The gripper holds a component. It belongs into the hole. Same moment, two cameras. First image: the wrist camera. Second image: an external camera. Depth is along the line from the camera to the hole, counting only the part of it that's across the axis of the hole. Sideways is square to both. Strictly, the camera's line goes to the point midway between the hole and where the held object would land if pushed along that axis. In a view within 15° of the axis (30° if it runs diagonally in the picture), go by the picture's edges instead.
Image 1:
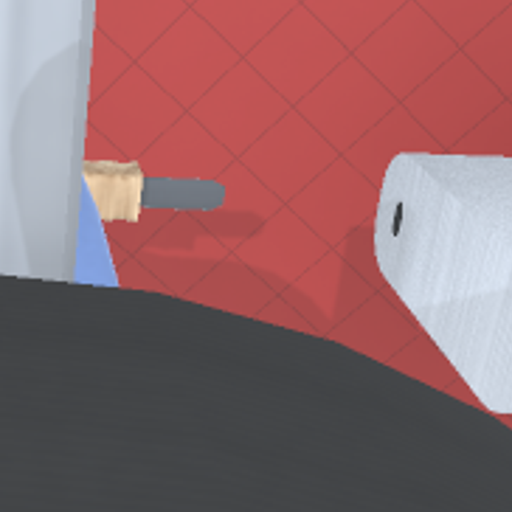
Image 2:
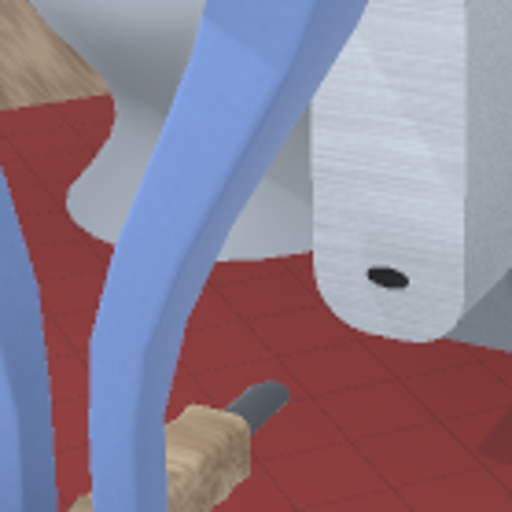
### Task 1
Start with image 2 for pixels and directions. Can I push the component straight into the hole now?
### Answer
Not yet. Shift the component 2.6 mm to the near side. Then push it straight in.
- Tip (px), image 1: [223, 195]
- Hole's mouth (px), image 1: [397, 219]
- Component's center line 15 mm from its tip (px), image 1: [108, 190]
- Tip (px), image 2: [276, 387]
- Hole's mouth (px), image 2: [388, 277]
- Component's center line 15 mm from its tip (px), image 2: [196, 461]
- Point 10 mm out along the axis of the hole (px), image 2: [345, 317]
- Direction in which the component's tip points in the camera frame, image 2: [0.50, -0.28, 0.82]
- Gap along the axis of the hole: 22.1 mm
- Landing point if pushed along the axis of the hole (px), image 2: [375, 294]
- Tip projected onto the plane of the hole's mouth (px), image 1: [393, 202]
